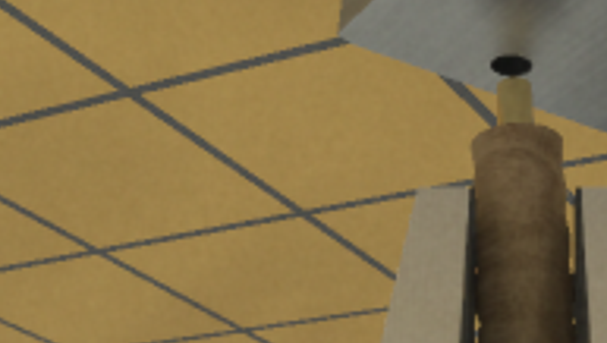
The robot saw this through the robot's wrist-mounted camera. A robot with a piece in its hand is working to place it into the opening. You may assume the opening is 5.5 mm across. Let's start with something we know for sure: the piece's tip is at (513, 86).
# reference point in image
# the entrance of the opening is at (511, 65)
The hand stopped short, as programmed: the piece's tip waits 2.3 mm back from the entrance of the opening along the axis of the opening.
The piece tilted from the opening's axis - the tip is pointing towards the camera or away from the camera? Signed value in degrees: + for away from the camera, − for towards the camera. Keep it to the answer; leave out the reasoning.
2
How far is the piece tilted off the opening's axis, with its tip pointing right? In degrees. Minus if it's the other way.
-5
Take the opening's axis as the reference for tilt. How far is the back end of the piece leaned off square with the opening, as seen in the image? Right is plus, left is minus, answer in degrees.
5°
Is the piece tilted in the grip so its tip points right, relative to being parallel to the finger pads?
no
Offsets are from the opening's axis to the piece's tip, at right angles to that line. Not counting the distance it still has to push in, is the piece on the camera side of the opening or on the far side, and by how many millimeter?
On the far side, 1.4 mm.
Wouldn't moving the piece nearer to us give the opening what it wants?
Yes
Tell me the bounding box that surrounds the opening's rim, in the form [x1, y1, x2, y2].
[491, 55, 531, 76]
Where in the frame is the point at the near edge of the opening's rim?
(511, 55)
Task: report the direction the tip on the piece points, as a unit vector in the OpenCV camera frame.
[-0.05, -0.79, 0.61]
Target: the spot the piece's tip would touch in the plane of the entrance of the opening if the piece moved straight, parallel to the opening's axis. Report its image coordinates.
(514, 71)
